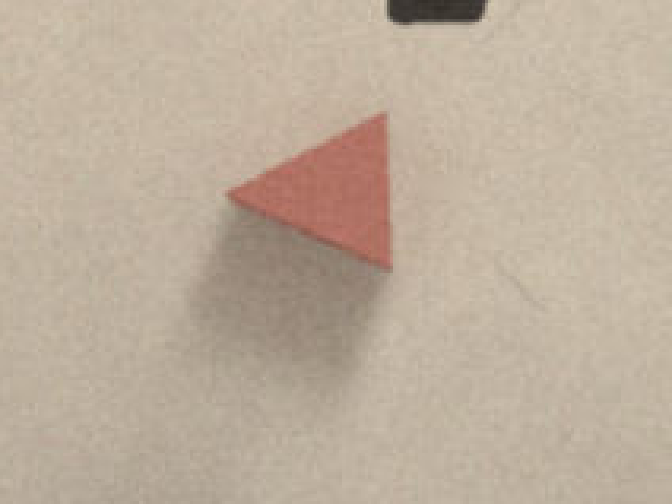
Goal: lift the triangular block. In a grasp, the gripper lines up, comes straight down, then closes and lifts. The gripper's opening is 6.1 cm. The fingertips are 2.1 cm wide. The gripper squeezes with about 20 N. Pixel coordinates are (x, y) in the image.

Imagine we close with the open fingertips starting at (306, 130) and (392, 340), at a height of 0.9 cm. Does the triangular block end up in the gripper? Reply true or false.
true
